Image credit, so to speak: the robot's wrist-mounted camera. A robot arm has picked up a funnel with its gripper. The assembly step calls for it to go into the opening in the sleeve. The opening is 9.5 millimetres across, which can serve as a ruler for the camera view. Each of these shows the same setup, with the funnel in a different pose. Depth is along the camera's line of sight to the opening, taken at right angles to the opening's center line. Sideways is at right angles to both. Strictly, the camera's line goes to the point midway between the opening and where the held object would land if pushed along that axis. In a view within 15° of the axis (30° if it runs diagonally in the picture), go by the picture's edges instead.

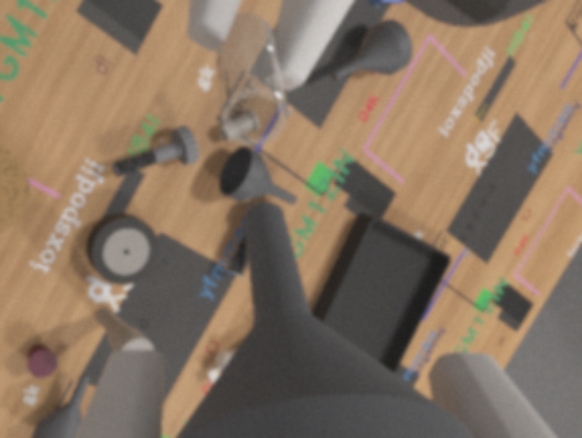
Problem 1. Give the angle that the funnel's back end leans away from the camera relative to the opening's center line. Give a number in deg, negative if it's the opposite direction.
0
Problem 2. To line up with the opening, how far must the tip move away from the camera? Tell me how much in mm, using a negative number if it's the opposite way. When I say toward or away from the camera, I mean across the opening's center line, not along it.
-2.1
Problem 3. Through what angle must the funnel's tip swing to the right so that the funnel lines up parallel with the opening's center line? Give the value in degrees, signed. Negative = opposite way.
2
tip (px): (264, 217)
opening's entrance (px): (253, 118)
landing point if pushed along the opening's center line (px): (252, 128)

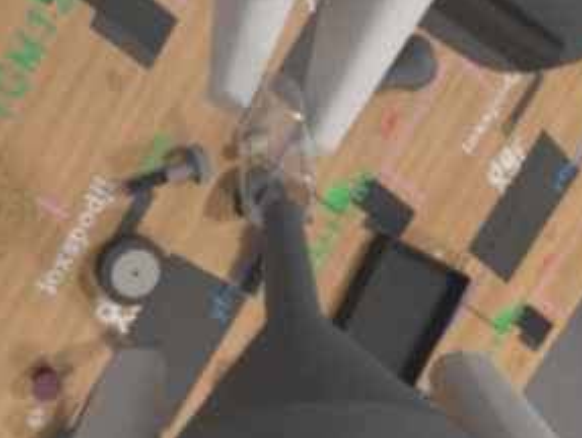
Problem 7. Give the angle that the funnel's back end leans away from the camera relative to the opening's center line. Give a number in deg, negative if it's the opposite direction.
0
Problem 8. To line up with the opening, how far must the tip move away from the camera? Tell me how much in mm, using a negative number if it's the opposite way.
0.0
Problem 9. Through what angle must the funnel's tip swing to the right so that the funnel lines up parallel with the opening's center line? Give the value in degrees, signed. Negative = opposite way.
0
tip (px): (281, 214)
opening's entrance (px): (280, 203)
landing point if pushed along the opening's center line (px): (280, 203)

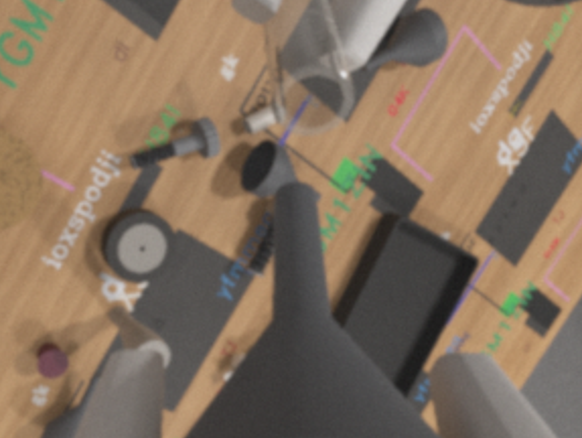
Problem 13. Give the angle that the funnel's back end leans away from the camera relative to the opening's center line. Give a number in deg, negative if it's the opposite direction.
8
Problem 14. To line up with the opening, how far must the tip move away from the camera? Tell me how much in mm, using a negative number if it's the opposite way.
-7.8
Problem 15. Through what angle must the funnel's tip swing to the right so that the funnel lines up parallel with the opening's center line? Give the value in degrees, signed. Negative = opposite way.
-4
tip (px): (295, 195)
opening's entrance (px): (312, 103)
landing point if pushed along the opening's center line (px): (288, 149)

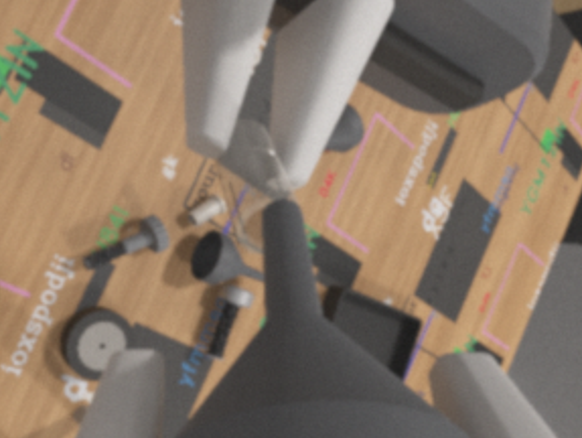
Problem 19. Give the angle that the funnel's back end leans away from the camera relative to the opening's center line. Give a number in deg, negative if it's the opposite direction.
5
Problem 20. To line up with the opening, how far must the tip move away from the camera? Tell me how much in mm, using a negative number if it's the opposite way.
6.9
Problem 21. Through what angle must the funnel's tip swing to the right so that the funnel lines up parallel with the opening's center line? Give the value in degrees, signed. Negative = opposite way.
-10
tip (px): (281, 214)
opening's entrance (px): (269, 228)
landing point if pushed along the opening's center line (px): (273, 192)
